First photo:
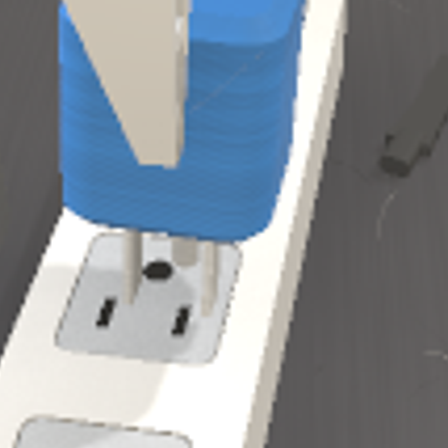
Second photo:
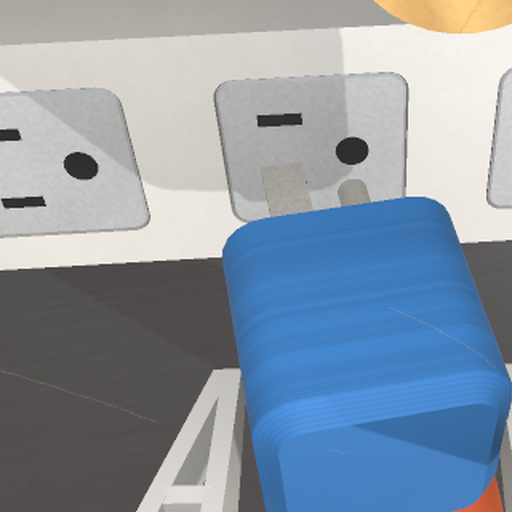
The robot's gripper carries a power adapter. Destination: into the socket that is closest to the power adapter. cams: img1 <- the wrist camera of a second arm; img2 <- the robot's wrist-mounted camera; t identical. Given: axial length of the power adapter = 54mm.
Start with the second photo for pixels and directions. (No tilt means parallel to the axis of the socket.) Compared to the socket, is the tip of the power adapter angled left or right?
Left.
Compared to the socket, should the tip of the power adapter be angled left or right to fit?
Right.
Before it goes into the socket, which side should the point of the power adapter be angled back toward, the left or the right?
It should be angled back toward the right.
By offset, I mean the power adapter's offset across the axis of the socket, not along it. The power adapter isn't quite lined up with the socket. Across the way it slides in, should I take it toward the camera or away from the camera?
toward
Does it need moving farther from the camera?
No.
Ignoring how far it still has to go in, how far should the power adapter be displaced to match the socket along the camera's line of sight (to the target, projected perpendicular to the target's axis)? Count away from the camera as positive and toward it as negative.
-4.8 mm
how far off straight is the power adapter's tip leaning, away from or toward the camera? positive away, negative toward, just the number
-3.0°
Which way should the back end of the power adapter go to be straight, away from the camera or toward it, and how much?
Toward the camera, 3.0 degrees.
